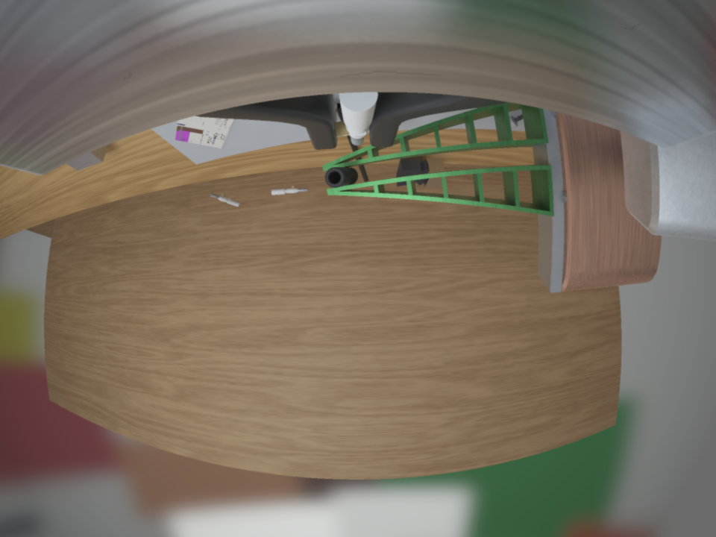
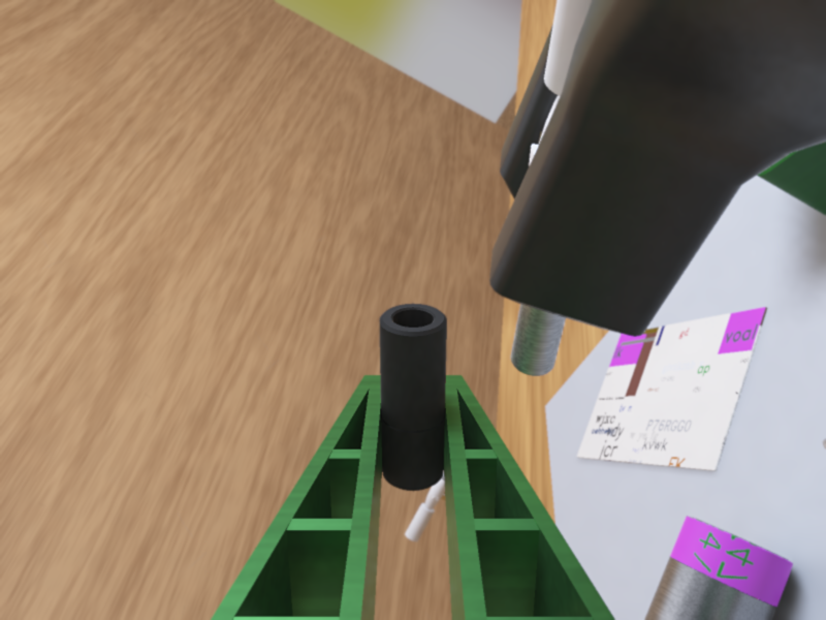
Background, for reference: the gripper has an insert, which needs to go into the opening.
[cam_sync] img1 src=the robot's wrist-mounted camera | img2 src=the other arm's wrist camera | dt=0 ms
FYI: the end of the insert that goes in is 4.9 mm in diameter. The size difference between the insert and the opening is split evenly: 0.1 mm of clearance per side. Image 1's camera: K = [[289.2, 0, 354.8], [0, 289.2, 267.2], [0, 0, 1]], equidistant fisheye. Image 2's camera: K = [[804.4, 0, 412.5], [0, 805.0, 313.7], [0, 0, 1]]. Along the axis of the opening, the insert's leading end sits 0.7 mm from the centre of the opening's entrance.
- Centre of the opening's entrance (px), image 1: [334, 177]
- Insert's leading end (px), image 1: [357, 139]
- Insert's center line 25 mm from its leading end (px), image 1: [357, 123]
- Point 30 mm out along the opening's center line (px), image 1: [304, 181]
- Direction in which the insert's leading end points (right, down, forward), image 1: [0.00, -0.24, 0.97]
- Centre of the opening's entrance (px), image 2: [413, 317]
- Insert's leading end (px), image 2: [532, 361]
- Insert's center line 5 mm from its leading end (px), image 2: [539, 327]
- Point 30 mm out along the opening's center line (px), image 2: [413, 67]
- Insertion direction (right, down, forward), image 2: [0.00, 0.89, 0.45]
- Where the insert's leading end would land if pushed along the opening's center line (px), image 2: [531, 366]
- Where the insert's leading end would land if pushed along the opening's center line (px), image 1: [357, 139]
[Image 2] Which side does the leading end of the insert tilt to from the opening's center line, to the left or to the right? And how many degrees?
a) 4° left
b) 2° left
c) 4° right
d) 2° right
a
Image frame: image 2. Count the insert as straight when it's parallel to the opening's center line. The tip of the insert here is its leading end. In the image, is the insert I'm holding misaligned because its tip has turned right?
No
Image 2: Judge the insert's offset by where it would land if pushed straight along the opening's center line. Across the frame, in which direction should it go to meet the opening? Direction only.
left
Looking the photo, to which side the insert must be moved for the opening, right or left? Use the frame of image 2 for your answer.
Left
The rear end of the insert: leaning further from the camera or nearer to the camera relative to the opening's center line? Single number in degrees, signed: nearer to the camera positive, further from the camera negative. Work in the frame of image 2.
14
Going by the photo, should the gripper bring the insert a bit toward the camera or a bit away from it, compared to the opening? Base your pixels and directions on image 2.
A bit away from the camera, 10.9 mm.
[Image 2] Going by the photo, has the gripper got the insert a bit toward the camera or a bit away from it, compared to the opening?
A bit toward the camera, 10.9 mm.
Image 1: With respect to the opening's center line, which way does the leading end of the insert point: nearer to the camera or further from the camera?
Further
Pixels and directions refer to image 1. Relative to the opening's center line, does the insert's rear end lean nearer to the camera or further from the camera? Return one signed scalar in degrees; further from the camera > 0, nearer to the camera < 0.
-13
